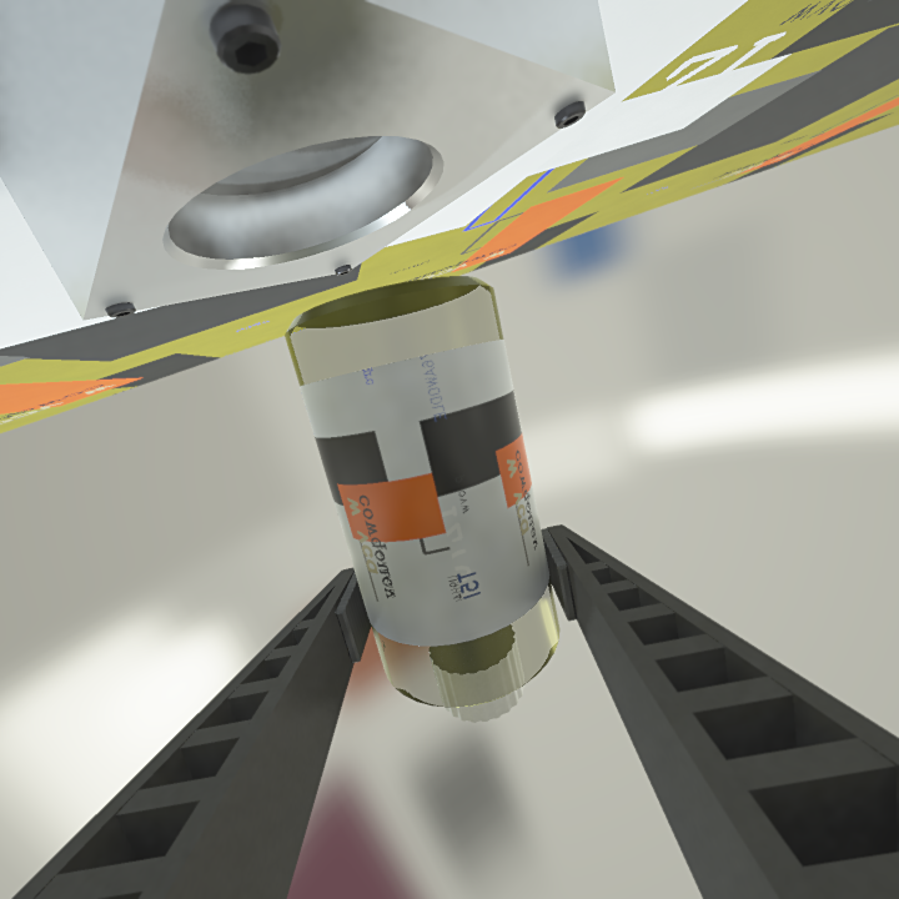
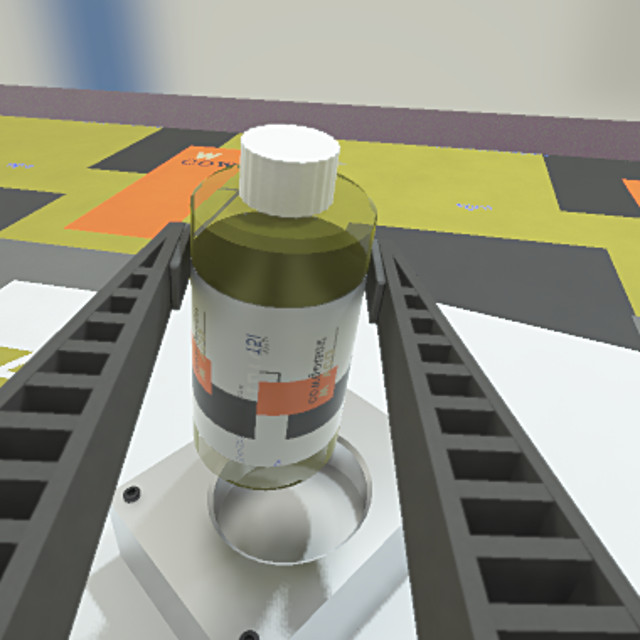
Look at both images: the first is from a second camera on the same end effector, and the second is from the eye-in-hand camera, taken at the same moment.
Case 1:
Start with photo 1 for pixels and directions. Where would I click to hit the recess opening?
(314, 216)
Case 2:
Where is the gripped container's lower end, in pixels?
(389, 305)
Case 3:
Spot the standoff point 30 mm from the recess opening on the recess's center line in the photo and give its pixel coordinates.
(380, 382)
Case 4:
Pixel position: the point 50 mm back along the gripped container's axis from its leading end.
(447, 542)
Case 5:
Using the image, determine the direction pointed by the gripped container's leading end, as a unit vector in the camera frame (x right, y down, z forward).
[-0.22, -0.95, -0.20]
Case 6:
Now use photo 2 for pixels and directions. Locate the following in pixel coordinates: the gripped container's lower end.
(266, 430)
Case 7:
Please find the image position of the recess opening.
(290, 485)
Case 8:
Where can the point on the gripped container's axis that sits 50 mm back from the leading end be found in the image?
(278, 287)
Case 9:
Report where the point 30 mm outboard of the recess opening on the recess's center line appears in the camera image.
(287, 406)
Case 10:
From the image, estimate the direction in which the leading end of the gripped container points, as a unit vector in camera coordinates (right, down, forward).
[-0.12, 0.85, 0.51]
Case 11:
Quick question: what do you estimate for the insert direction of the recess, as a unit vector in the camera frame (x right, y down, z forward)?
[0.00, 0.90, 0.44]
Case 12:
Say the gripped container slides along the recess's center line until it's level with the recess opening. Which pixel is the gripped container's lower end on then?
(269, 473)
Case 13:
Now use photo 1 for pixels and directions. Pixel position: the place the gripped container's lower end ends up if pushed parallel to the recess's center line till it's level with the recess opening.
(354, 210)
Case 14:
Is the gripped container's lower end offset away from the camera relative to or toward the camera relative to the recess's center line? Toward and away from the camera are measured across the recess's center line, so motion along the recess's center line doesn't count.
away
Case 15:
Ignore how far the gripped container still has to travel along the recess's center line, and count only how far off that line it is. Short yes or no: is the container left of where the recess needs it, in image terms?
No
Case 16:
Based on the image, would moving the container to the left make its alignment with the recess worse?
No
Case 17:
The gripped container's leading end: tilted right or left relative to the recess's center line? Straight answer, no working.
right
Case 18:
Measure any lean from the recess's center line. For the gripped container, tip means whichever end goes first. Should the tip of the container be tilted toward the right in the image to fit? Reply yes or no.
no
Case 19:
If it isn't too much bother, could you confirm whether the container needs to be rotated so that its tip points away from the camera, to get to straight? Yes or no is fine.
No
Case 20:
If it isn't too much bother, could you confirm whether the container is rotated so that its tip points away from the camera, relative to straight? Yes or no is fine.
Yes
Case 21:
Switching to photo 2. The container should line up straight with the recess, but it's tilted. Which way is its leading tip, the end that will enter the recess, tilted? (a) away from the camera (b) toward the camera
a
